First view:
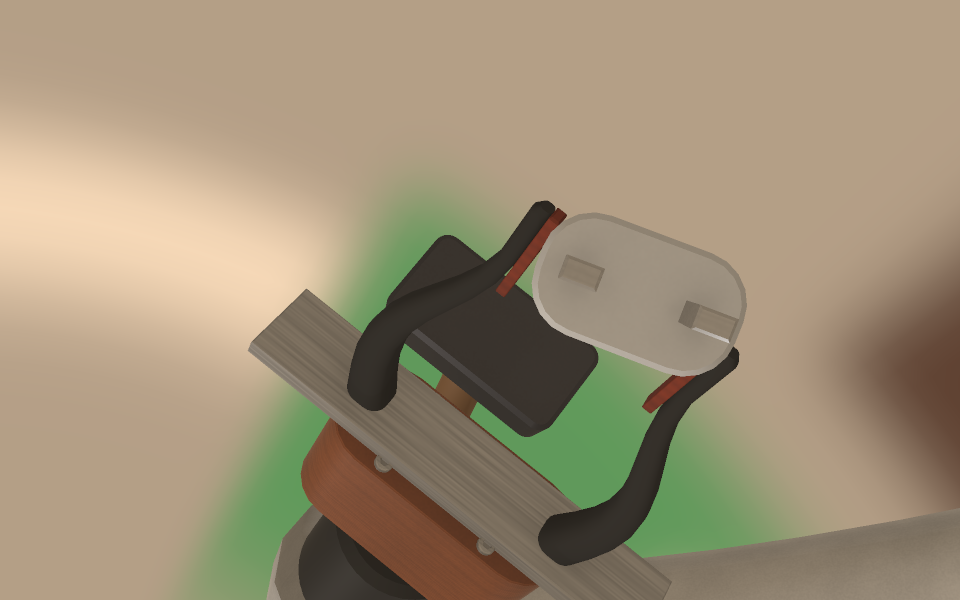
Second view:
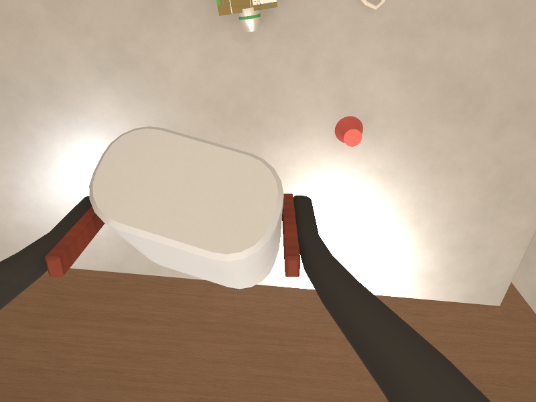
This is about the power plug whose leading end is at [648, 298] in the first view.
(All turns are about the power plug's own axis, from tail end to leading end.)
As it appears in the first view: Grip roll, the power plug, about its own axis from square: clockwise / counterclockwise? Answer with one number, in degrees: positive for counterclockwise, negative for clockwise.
18
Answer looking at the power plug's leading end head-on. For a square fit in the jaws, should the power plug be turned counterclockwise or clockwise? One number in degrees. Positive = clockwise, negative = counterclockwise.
18
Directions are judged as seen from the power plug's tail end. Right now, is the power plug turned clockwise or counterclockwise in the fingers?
Clockwise
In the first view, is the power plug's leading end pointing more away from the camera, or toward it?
Toward
